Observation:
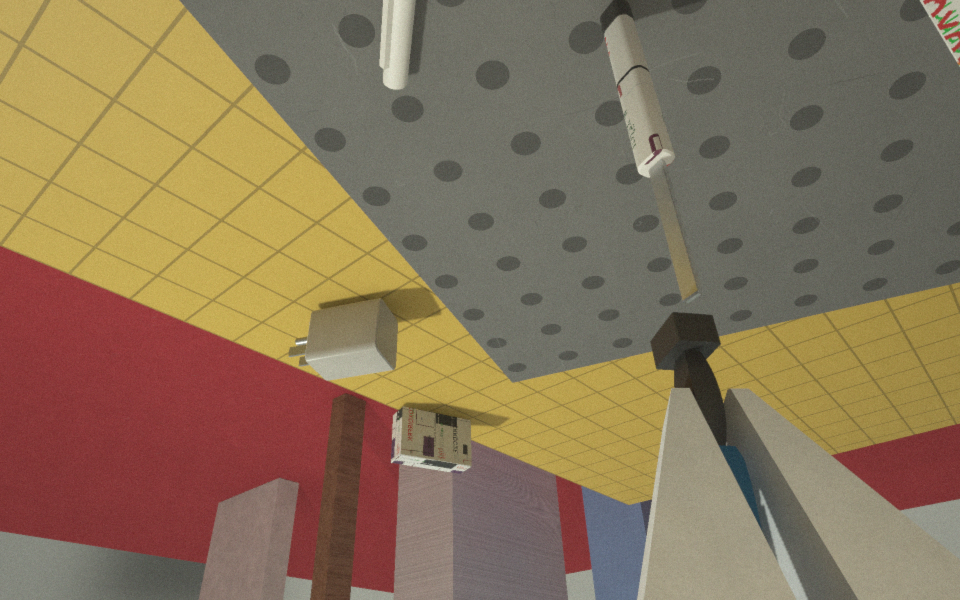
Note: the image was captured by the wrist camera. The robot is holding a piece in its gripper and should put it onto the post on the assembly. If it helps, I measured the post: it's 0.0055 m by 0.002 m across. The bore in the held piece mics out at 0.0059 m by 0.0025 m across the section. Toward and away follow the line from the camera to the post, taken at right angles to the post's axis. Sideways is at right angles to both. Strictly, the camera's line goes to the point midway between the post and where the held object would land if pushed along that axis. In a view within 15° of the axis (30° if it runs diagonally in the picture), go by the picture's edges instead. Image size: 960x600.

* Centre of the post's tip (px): (693, 298)
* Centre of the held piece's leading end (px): (680, 328)
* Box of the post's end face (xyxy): [684, 292, 701, 303]
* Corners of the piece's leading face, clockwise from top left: (672, 311), (713, 314), (688, 344), (648, 341)
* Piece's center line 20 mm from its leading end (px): (698, 402)
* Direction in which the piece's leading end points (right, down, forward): [-0.03, -0.83, 0.56]
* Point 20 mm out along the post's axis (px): (712, 367)
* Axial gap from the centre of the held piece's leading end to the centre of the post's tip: 8.5 mm
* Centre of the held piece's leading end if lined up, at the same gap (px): (701, 326)
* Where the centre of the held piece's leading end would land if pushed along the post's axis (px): (673, 300)
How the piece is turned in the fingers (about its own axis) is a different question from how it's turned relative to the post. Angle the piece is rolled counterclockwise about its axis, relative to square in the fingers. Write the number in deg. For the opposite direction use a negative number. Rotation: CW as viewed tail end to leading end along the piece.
-9
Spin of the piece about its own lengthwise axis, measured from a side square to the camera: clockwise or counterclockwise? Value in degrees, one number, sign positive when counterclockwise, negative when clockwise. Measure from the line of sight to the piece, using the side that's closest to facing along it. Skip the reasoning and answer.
-31
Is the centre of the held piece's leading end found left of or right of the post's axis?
Left
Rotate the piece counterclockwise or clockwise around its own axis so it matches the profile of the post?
Clockwise
